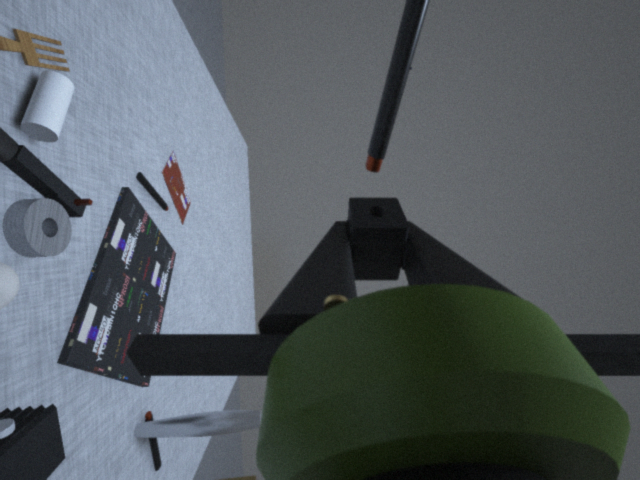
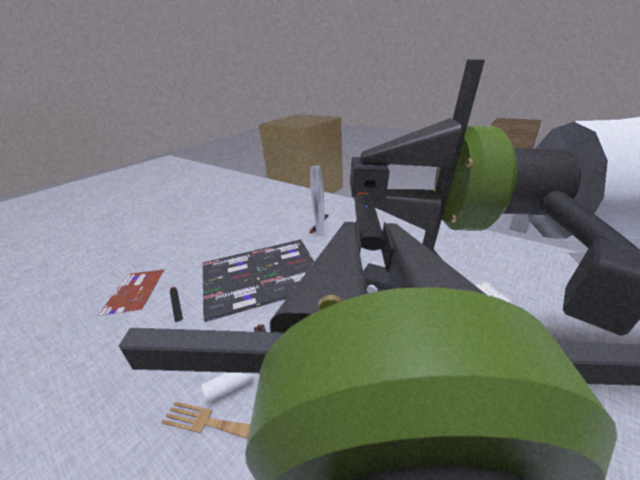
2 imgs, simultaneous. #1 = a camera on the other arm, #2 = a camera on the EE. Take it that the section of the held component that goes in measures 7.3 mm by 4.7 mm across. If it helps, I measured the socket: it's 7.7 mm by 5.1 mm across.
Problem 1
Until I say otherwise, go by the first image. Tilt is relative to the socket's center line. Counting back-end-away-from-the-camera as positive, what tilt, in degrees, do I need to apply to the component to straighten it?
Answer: -5 degrees

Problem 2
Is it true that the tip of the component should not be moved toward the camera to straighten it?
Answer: Yes

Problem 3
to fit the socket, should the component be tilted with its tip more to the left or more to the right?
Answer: right

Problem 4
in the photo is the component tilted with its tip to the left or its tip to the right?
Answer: left

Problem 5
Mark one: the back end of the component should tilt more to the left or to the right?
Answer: left

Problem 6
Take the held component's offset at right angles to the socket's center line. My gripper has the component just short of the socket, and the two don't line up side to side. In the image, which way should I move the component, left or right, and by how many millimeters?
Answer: Right, 3.4 mm

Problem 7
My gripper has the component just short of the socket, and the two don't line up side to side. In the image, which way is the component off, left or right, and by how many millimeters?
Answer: Left, 3.4 mm

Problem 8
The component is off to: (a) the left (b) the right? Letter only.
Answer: a

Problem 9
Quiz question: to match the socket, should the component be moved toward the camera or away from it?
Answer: Toward it
